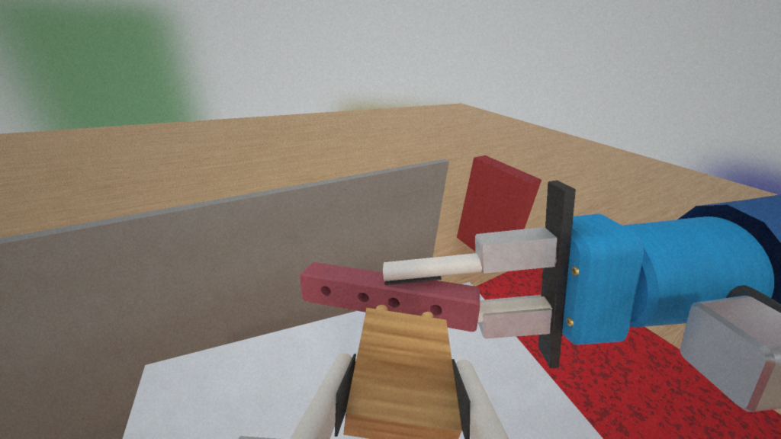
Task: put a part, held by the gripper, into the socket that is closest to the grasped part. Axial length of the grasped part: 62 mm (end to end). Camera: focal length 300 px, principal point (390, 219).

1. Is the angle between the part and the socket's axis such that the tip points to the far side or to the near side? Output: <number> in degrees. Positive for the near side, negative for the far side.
1
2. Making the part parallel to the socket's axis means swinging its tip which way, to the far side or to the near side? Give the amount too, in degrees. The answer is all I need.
Far side, 1°
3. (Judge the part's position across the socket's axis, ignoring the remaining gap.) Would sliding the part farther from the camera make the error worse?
No
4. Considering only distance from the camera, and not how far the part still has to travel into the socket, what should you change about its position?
Move it farther from the camera
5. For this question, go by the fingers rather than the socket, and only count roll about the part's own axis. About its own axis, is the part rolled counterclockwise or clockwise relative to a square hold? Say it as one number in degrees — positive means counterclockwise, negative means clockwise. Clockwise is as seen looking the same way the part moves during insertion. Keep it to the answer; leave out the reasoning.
-8
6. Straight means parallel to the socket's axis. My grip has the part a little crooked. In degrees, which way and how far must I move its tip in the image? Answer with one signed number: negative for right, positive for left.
-12°
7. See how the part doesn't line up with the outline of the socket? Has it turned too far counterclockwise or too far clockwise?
clockwise
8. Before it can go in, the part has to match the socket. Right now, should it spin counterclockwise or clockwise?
counterclockwise
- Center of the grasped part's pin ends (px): (404, 312)
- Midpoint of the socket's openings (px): (414, 306)
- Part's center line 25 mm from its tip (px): (403, 349)
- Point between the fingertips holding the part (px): (403, 372)
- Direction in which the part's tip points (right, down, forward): [0.06, -0.42, 0.90]
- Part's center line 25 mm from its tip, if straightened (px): (393, 345)
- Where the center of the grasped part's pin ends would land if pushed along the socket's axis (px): (409, 298)
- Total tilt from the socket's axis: 12°
